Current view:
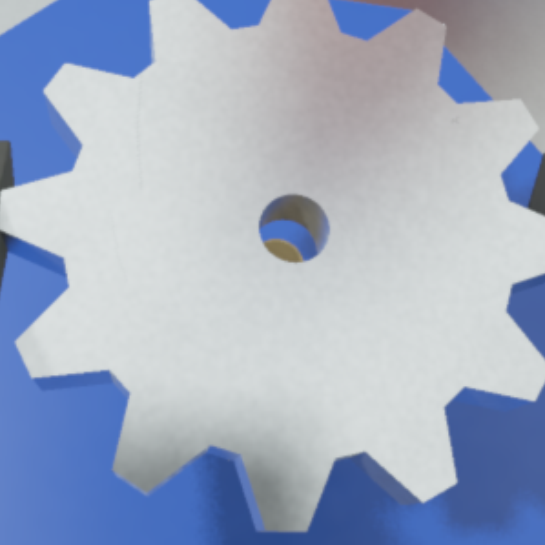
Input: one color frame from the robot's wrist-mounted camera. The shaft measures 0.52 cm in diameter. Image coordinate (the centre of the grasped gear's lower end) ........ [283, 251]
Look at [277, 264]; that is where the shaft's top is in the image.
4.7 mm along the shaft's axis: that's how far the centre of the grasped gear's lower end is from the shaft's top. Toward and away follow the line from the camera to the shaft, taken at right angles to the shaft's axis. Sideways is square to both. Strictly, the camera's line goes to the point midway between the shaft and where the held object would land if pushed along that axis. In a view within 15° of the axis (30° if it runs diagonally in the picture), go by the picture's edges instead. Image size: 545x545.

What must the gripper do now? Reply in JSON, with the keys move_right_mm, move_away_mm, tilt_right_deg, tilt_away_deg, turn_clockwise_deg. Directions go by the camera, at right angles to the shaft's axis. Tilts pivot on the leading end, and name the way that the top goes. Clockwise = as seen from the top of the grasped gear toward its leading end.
{"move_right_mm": -0.1, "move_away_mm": 0.1, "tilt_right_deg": 0, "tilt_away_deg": 1, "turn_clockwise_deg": 0}
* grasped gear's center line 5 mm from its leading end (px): [290, 236]
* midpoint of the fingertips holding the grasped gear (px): [281, 177]
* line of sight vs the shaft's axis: 17°
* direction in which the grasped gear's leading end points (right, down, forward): [-0.12, 0.30, 0.95]
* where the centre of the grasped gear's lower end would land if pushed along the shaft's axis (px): [277, 265]
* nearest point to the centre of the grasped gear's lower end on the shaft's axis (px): [283, 250]
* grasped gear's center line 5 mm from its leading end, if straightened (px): [291, 235]
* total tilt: 1°
